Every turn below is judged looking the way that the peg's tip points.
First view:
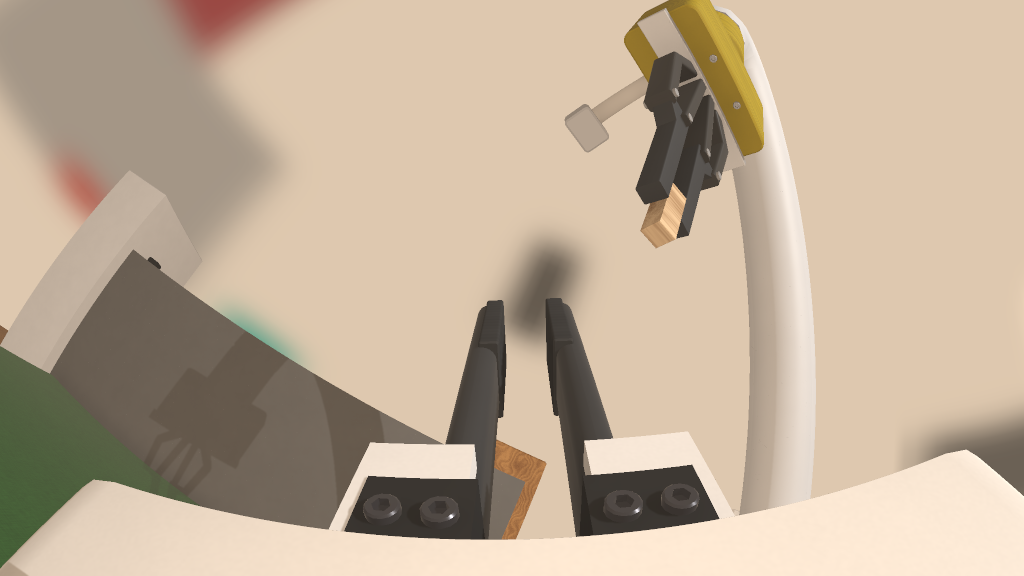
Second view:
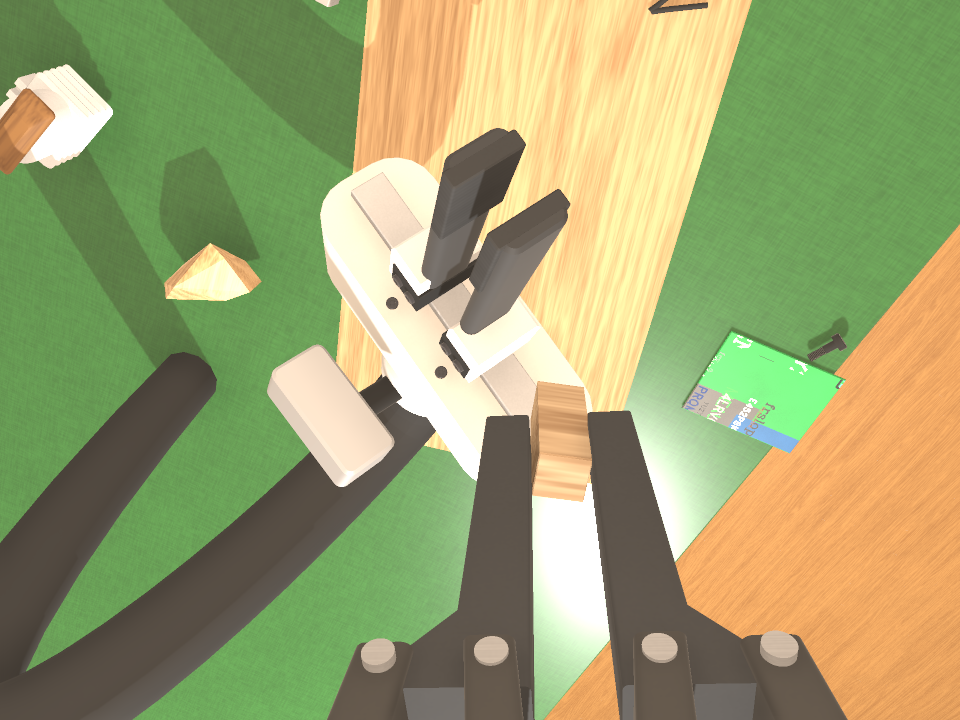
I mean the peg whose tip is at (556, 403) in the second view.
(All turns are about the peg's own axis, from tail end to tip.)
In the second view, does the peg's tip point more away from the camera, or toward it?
away
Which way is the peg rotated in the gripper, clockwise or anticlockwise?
clockwise
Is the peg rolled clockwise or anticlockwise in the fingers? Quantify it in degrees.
12° clockwise
